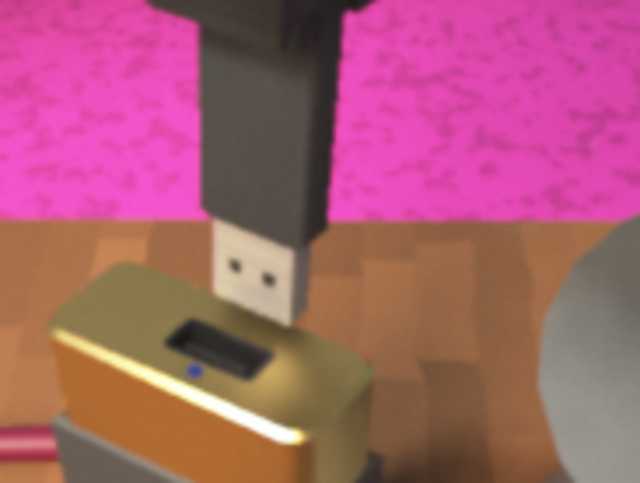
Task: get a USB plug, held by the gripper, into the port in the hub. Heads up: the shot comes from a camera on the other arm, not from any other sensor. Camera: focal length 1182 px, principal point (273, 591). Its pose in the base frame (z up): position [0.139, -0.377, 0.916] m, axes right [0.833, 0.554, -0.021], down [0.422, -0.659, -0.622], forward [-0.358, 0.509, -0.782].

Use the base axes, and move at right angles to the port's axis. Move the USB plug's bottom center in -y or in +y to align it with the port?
-y

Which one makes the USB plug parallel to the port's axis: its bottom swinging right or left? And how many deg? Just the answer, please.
right, 3.5°

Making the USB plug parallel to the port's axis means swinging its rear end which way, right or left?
left

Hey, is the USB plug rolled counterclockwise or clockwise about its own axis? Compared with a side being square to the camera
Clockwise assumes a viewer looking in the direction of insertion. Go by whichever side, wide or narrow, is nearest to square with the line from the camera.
clockwise

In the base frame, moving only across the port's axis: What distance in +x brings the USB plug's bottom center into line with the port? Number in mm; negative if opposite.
-1

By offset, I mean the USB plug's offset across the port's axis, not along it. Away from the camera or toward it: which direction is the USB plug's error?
Away from the camera.

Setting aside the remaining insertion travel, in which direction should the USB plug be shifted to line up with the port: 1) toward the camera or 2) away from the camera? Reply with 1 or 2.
1

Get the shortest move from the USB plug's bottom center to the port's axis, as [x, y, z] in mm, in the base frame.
[-0.7, -8.5, 0.0]

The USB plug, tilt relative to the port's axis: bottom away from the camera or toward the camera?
toward

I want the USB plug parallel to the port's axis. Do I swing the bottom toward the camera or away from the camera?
away

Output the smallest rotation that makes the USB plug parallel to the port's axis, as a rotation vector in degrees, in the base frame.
[4, -1, 0]
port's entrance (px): (219, 349)
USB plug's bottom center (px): (260, 302)
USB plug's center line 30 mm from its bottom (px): (268, 76)
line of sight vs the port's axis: 50.2°
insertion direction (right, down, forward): [0.02, 0.62, 0.78]
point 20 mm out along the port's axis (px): (209, 213)
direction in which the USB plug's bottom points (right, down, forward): [-0.04, 0.66, 0.75]
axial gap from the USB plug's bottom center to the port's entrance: 2 mm
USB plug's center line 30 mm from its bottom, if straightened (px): (252, 82)
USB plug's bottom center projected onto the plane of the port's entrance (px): (260, 315)
